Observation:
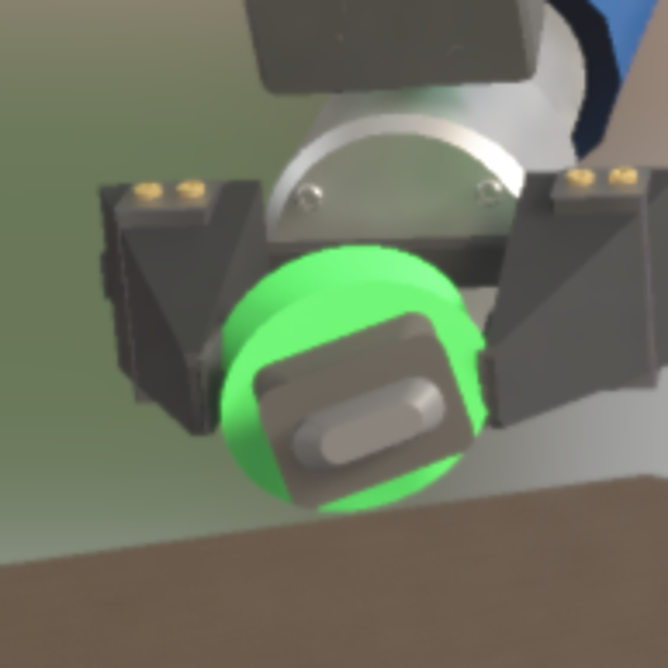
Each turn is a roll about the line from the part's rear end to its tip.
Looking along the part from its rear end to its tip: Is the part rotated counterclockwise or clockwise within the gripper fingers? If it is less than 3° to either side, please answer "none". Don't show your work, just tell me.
clockwise
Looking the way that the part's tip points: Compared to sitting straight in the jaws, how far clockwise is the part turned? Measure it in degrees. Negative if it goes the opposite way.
16
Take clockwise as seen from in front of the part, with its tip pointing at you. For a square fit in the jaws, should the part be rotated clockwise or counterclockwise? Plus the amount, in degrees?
clockwise, 16°
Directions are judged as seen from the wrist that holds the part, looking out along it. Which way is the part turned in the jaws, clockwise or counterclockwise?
clockwise
